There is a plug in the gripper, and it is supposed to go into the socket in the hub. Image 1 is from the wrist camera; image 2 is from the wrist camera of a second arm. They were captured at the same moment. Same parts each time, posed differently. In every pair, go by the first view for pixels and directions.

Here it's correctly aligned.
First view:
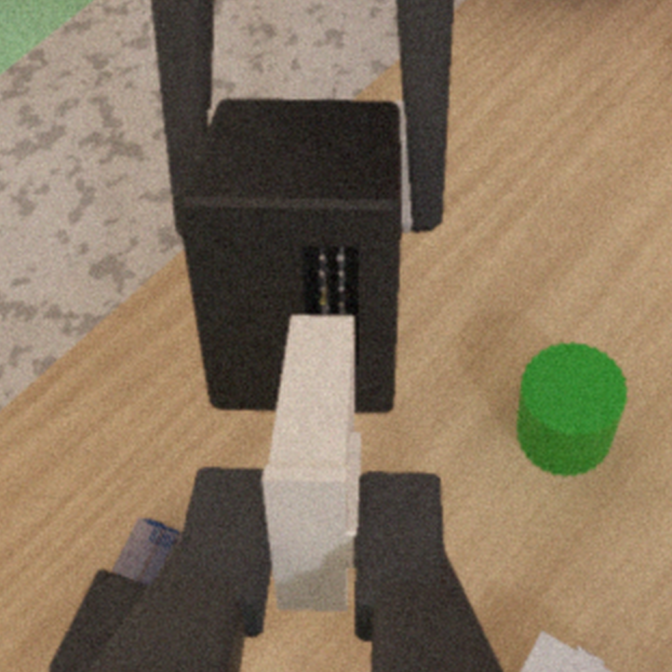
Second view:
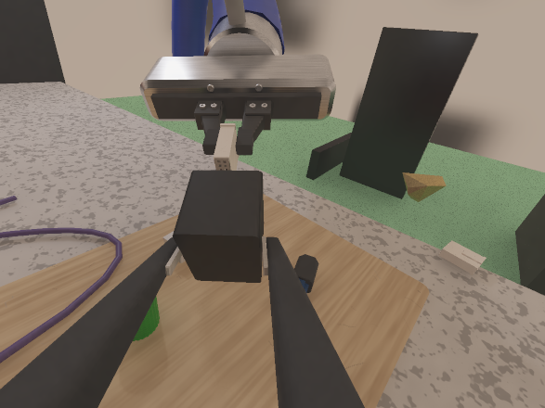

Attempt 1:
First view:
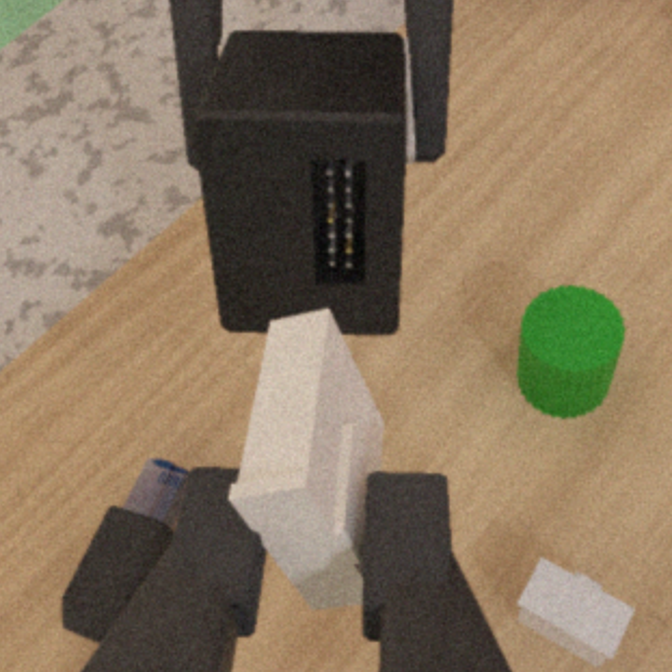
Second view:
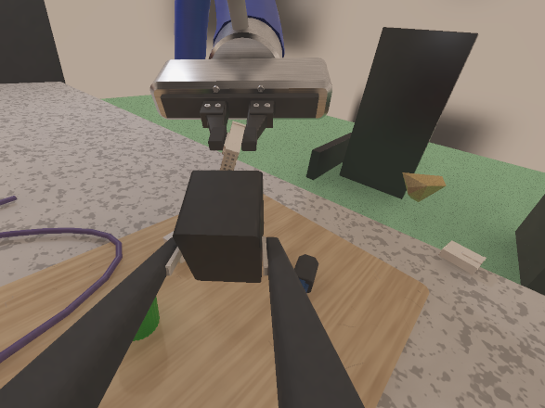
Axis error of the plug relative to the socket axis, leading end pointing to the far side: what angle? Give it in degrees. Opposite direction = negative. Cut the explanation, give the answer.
-4
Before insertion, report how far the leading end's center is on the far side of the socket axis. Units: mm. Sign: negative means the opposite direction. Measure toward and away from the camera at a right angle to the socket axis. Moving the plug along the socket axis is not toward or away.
6.2
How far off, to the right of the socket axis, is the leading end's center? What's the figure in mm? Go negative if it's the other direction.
0.7
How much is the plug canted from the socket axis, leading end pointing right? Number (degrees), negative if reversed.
1
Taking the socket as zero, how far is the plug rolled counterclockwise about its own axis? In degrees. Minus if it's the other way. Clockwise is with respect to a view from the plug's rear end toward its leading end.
19
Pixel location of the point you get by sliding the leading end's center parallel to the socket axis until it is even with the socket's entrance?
(340, 256)
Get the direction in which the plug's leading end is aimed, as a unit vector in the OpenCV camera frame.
[0.06, -0.69, 0.72]
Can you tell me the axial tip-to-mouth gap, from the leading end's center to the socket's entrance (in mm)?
29.7
